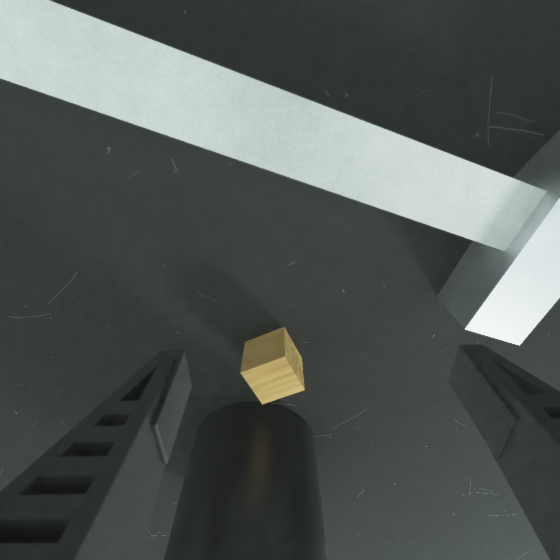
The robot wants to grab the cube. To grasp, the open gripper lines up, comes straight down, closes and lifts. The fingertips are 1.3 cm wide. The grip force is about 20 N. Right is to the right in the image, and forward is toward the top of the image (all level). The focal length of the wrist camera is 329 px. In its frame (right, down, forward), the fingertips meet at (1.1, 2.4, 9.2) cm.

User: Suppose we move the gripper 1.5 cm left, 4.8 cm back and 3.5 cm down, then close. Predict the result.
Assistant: The fingers miss it, and close on air.

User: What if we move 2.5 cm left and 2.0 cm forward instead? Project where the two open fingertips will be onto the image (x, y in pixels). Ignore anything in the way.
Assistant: (80, 309) and (373, 303)

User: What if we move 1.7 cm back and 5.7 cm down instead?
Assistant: (224, 310) and (386, 307)

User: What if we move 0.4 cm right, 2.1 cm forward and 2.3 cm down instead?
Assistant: (210, 265) and (447, 260)

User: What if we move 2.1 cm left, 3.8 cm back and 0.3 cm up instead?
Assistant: (138, 465) and (365, 461)

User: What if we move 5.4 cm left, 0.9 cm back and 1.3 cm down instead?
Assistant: (35, 360) and (261, 356)

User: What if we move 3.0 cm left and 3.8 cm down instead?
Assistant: (134, 298) and (327, 294)

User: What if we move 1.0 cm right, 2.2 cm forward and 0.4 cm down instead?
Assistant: (221, 295) and (507, 290)

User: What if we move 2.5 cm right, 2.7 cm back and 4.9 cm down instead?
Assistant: (278, 338) and (443, 335)
